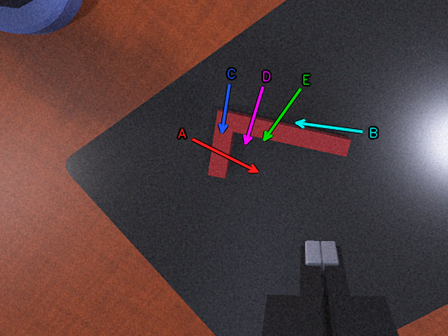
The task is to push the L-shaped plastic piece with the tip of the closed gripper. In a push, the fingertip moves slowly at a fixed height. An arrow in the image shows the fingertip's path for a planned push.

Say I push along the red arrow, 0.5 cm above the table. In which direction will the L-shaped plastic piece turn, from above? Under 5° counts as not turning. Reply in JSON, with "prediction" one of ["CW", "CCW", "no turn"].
{"prediction": "CCW"}
